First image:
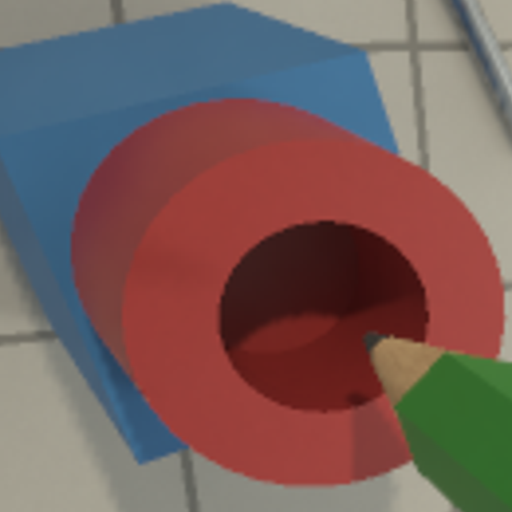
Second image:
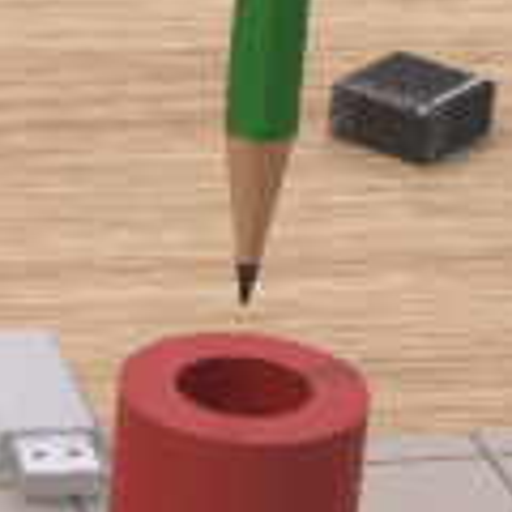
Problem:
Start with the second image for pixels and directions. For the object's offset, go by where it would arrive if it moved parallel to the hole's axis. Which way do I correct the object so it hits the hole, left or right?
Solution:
right
